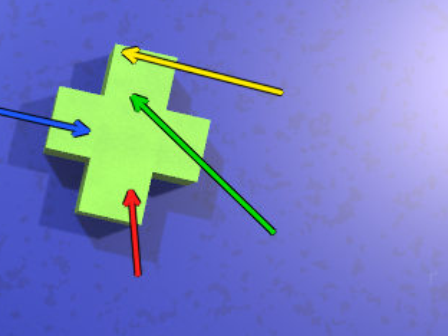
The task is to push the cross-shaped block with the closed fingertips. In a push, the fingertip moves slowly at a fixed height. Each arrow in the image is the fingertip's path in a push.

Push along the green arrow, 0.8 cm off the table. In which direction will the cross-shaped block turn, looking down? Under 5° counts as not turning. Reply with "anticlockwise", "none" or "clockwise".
anticlockwise
